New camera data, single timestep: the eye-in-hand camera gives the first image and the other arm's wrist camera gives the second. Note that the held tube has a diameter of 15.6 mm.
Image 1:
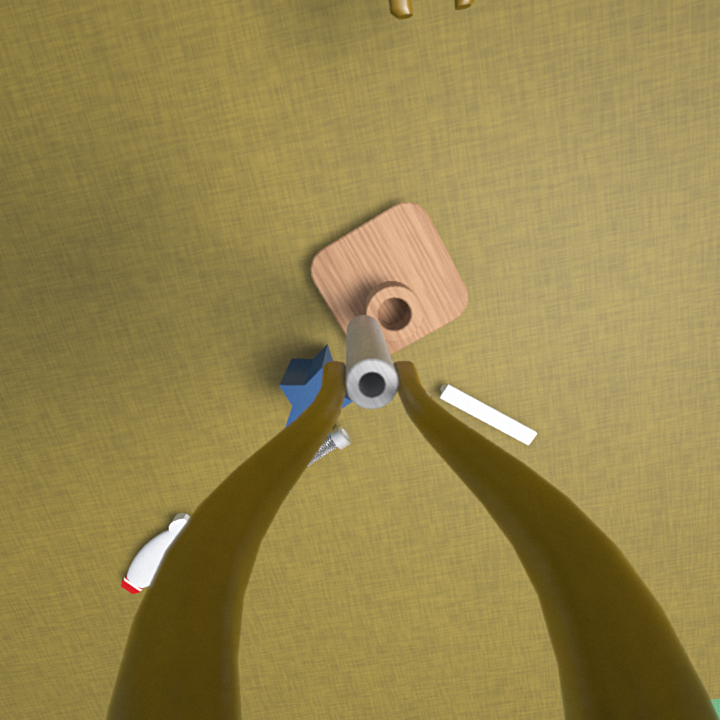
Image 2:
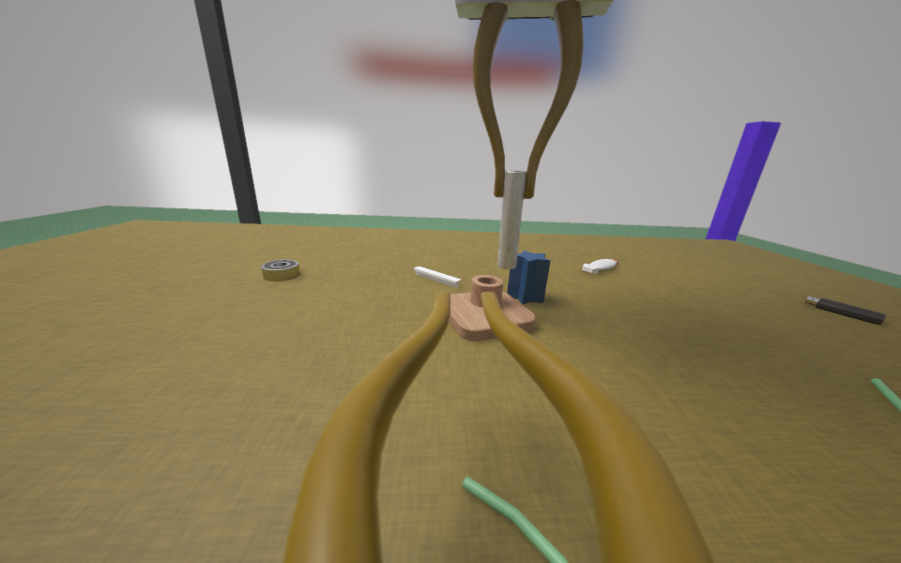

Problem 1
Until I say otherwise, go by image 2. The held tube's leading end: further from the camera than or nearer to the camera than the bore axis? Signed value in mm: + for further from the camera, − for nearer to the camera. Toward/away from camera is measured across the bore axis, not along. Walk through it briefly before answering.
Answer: Image 2: tip at (506, 266), bore at (487, 280)
Image 1: tip at (363, 332), bore at (394, 314)
Let g be the gap along the axis, d the offset away from image 2's camera, and s the offset to the right in image 2
s ≈ 14.5 mm
In image 2 it looks 13.3 mm out along the axis: 0.93 g + 0.35 d - 0.01 s = 13.3
In image 1 it looks 2.2 mm out along the axis: 0.21 g + 0.9 d - 0.38 s = 2.2
Solving: g = 12.3 mm, d = 5.7 mm
So: 5.7
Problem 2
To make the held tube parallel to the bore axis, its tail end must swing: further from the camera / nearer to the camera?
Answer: further
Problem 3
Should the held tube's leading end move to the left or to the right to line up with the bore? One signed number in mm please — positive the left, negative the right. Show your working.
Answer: Tip at (506, 266), bore at (487, 280)
Gap along the axis ≈ 12.2 mm
Pushed straight in, it lands at (505, 279)
Its miss has a component of 17.3 px to the right
Scale that way ≈ 1.19 px/mm
Offset = 17.3 / 1.19 = 14.5 mm
So: 14.5
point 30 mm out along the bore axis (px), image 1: (400, 329)
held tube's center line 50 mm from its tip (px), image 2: (512, 205)
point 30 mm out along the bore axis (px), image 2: (490, 245)
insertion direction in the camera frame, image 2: [-0.05, 0.93, 0.38]
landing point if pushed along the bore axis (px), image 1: (363, 325)
